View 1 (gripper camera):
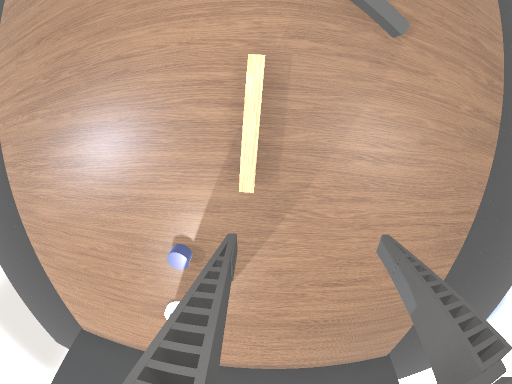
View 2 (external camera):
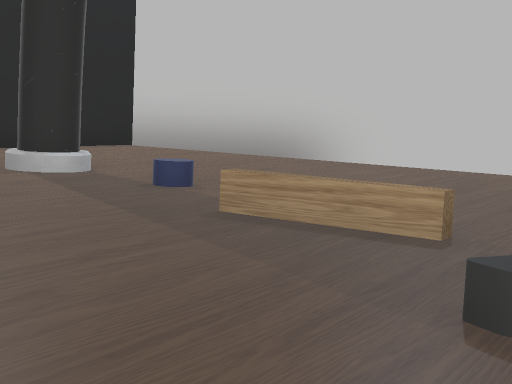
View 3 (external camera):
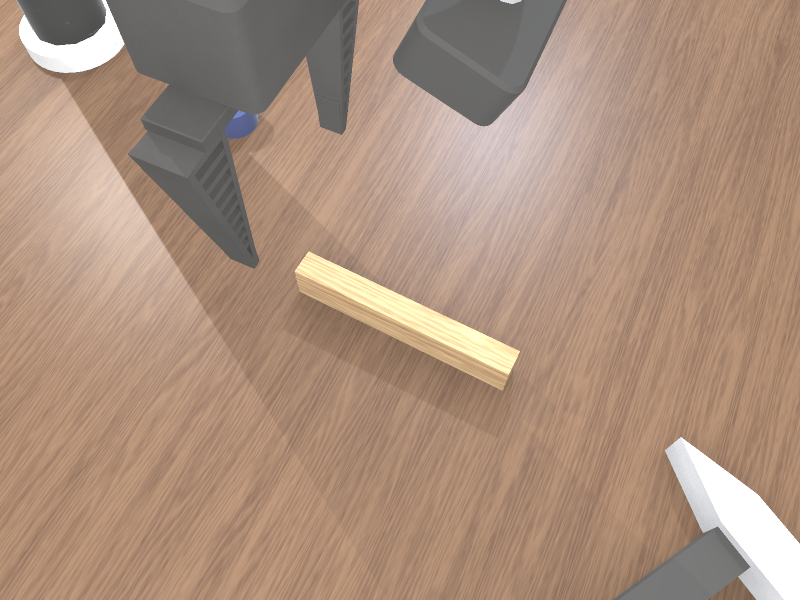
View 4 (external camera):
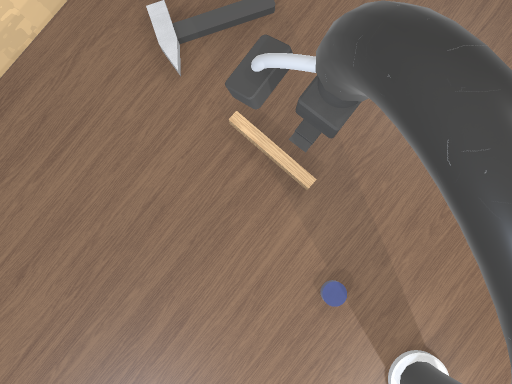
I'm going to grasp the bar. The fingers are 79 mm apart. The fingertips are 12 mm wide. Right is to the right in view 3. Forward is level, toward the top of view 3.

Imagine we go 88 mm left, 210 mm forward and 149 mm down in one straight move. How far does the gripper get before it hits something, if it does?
All the way
